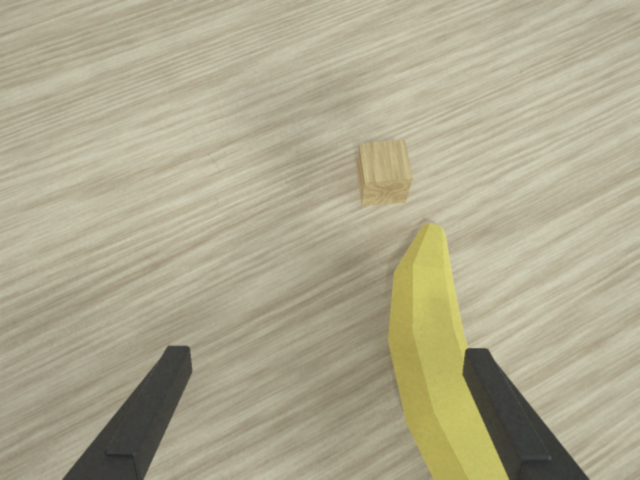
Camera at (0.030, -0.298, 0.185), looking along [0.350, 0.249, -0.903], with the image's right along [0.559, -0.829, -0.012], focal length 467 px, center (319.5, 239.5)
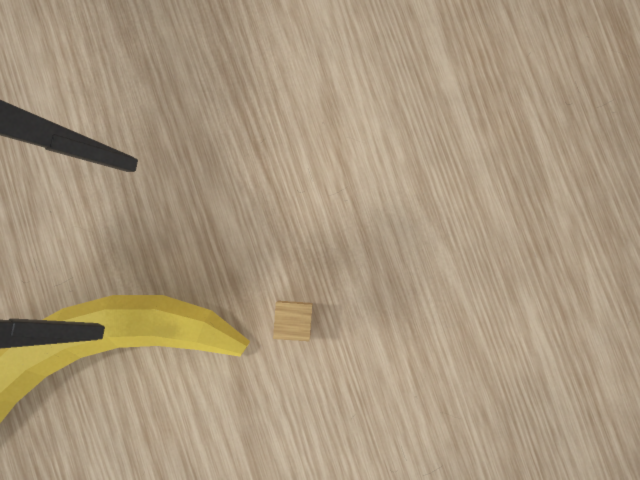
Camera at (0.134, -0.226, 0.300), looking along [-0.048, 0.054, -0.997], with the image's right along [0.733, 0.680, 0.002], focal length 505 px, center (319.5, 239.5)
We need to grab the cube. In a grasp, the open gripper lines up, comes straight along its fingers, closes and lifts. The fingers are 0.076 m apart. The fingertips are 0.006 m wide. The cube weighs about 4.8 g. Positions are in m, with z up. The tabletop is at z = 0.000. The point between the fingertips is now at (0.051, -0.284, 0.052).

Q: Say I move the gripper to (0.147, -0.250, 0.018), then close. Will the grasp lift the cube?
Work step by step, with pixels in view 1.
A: Open fingertips: (297, 146) and (471, 147)
Their height above the table: 0.018 m
Way in: clear.
The fingers overlap it by 0.007 m from their tips.
Width at the pads: 0.020 m
Once gripped, the pads press on it head-on.
Weight: about 4.8 g
Center of mass: (382, 173)
The pads can hold that.
Answer: Yes.
